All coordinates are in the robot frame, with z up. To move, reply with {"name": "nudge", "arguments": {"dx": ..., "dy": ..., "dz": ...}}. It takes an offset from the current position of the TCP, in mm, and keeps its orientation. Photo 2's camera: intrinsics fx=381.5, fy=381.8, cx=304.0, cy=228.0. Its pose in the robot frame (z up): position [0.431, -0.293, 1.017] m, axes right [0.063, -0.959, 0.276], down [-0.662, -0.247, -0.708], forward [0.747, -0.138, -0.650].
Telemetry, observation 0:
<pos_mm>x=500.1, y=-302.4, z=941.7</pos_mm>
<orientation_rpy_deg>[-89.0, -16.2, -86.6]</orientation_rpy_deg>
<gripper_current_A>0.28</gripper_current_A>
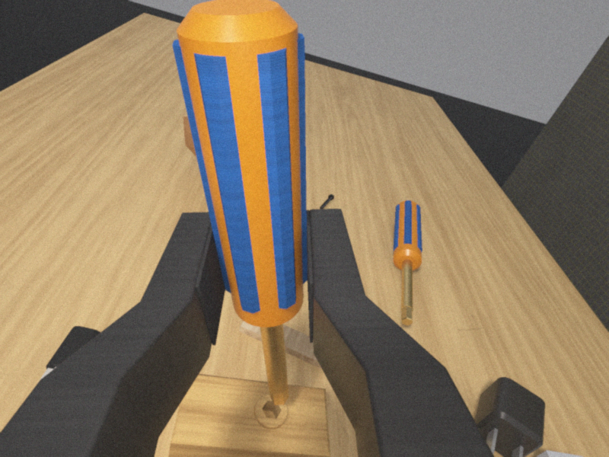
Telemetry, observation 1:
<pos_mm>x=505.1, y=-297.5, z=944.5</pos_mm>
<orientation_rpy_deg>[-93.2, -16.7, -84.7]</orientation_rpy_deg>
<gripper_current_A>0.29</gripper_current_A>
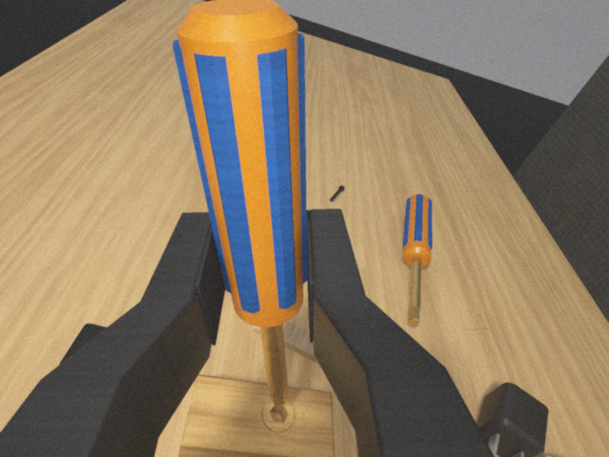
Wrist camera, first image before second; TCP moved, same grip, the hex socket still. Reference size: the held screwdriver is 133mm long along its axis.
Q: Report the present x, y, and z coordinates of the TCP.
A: x=505.1, y=-297.5, z=944.5
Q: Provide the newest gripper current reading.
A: 0.29 A
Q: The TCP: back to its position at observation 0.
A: {"name": "nudge", "arguments": {"dx": -5.0, "dy": -4.9, "dz": -2.8}}
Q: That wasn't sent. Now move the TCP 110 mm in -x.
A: {"name": "nudge", "arguments": {"dx": -110.0, "dy": 0.0, "dz": 0.0}}
